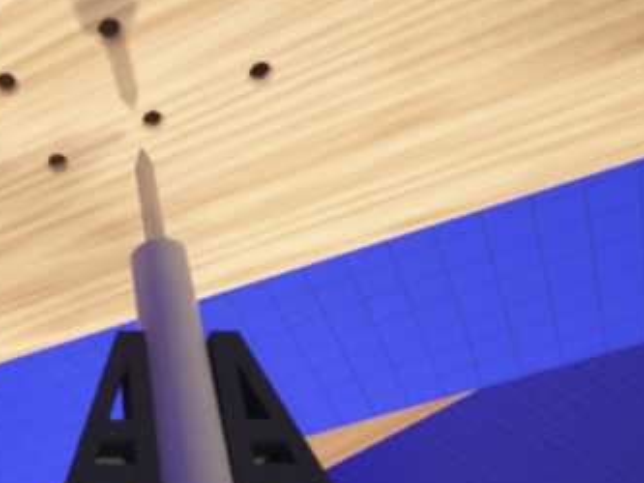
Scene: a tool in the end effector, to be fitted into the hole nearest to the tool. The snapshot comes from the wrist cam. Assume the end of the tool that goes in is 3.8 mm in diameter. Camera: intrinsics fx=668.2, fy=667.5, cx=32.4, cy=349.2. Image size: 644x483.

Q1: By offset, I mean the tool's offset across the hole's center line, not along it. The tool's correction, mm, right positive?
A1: 3.1 mm
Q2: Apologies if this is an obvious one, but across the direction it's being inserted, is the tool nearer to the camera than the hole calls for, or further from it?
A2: further
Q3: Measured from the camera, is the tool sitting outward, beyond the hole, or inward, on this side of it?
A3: Outward
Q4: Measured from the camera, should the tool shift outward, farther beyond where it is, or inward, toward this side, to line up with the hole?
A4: Inward
